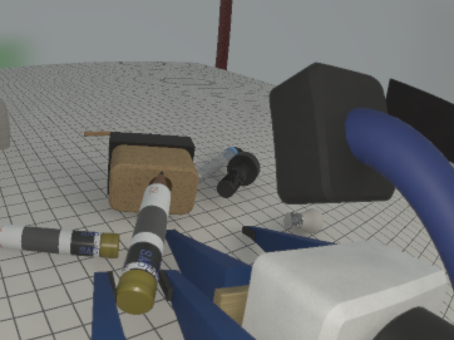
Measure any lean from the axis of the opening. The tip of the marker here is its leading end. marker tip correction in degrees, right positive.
-10
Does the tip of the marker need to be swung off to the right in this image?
No.
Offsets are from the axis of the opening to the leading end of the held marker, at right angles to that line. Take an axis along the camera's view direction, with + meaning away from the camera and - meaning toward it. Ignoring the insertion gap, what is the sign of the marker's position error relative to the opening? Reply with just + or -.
-
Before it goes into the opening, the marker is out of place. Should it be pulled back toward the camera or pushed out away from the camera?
Pushed out
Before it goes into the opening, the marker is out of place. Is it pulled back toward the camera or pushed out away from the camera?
Pulled back
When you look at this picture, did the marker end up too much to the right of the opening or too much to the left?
right
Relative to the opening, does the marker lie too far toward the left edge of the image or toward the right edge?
It lies too far toward the right edge.
